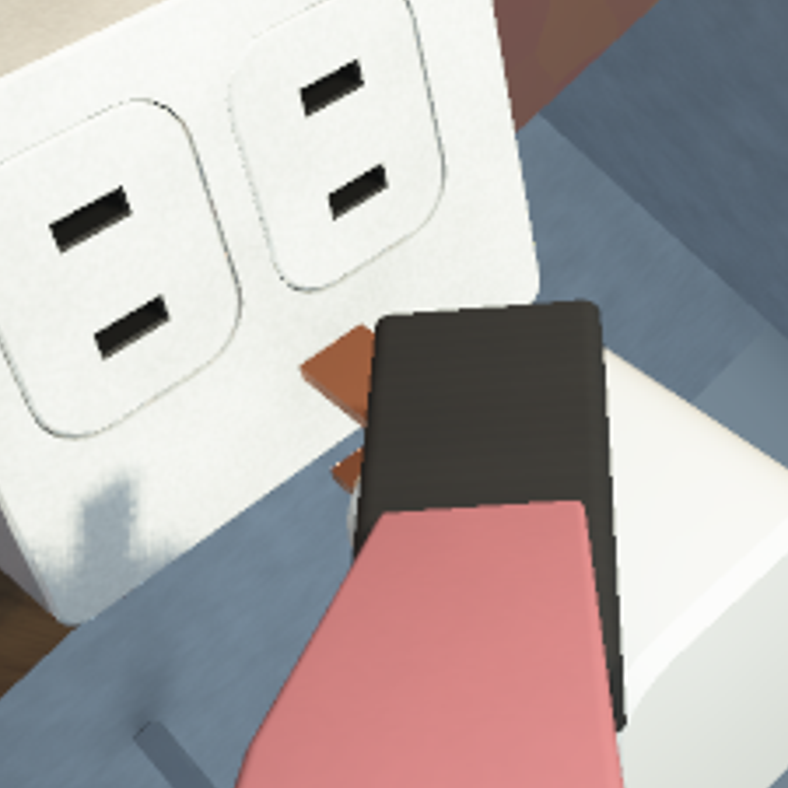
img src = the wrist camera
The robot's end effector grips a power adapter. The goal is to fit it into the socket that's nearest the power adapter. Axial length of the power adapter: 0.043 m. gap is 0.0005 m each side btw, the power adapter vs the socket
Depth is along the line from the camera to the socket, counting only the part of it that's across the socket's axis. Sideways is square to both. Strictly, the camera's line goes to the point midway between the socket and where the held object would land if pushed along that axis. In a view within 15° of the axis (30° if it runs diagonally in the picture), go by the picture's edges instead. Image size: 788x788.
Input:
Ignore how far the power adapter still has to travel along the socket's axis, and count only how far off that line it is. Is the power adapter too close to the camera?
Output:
No.
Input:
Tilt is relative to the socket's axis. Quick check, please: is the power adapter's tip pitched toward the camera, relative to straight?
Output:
Yes
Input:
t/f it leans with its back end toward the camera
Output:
false
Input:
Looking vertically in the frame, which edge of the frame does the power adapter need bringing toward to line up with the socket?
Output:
The bottom edge
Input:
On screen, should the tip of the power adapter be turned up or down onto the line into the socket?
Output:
down
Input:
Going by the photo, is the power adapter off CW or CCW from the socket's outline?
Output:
It's off 4° CCW.
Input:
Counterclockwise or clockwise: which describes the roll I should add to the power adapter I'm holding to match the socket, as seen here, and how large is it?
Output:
Clockwise, 4°.
